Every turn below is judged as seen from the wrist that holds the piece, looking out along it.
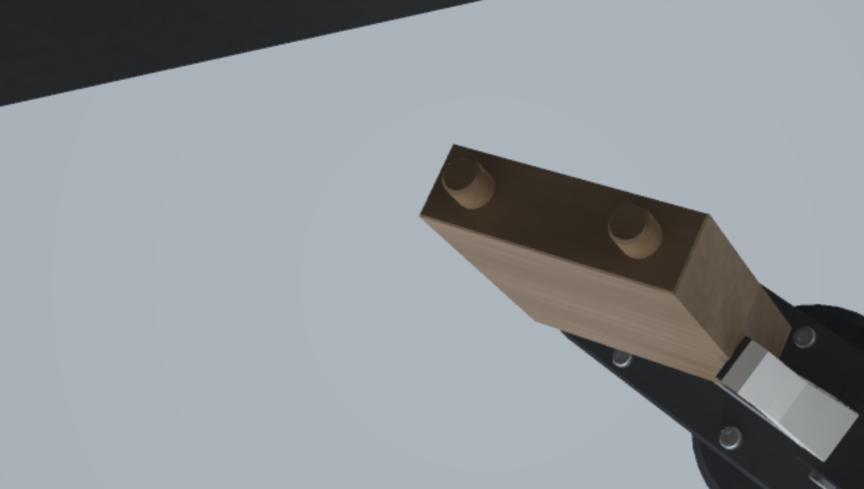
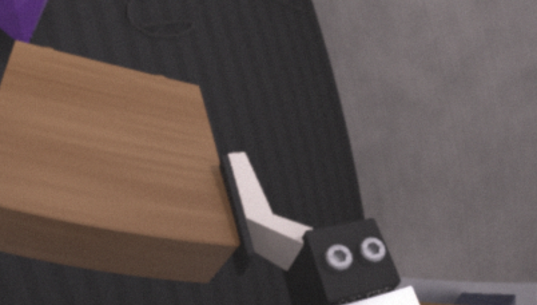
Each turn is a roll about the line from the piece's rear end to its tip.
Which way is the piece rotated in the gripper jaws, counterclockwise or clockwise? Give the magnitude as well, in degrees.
clockwise, 16.7°
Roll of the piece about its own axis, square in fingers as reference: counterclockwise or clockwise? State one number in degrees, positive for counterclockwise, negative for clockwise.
-16.7
